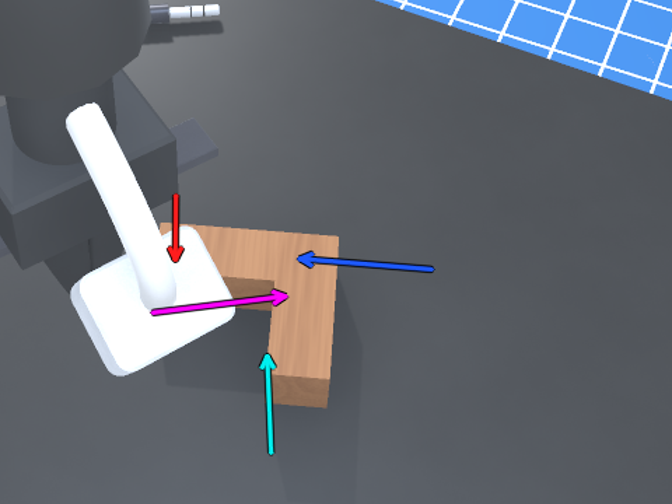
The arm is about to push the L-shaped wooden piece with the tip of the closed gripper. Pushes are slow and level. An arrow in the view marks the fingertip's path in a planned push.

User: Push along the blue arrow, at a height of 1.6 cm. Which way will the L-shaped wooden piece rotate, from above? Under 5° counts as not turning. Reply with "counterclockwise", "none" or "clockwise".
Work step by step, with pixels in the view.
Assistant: The push goes from (431, 269) to (300, 258).
In the view, it goes mostly left.
The center of mass is at (266, 296).
The push's line passes above the center of mass.
Pushing left, above the center of mass, turns it counterclockwise.
Answer: counterclockwise
